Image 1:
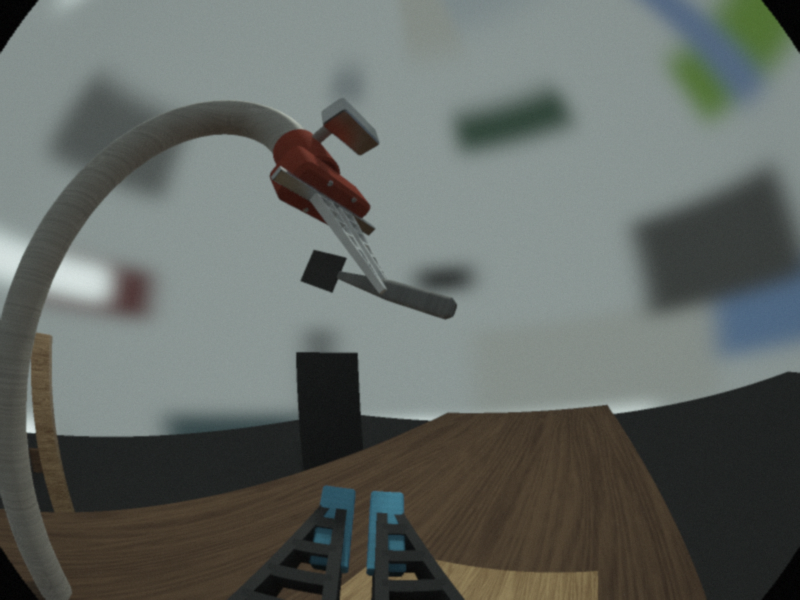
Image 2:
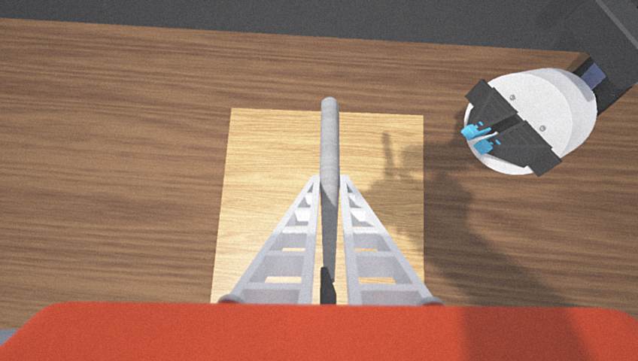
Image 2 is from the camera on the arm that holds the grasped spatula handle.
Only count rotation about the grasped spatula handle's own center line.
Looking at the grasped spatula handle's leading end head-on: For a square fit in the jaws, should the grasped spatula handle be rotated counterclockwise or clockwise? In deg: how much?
7° counterclockwise

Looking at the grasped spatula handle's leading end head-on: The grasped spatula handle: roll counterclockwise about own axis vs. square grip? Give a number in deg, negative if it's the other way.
-7
